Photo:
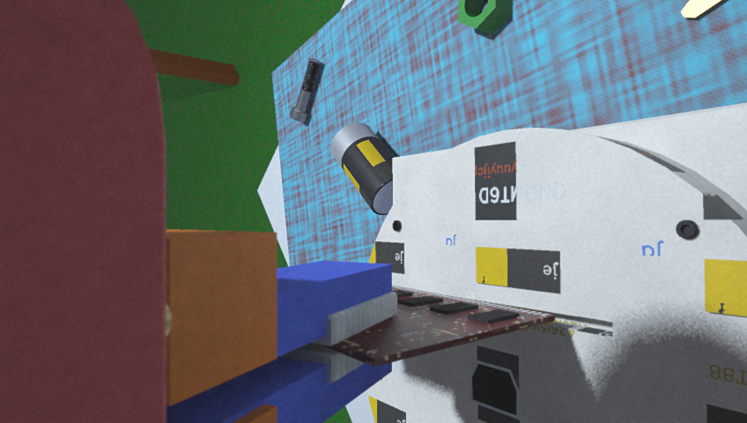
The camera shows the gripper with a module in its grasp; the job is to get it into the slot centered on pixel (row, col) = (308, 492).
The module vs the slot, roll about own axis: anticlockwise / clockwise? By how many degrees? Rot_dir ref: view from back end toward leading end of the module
Clockwise, 1 degree
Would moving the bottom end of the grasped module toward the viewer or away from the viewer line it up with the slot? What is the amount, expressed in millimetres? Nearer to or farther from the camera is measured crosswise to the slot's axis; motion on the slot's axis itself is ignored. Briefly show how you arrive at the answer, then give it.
Leading end at (454, 298), slot at (492, 308)
Gap along the axis ≈ 3.8 mm
Pushed straight in, it lands at (462, 297)
Its miss has a component of 27.3 px away from the viewer
Scale that way ≈ 2.34 px/mm
Offset = 27.3 / 2.34 = 11.7 mm
So: Toward, 11.7 mm
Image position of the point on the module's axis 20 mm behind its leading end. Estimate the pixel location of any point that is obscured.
(410, 305)
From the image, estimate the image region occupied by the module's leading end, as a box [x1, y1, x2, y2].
[386, 283, 550, 319]
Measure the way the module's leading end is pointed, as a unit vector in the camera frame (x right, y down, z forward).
[0.78, 0.00, 0.62]
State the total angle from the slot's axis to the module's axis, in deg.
0 degrees
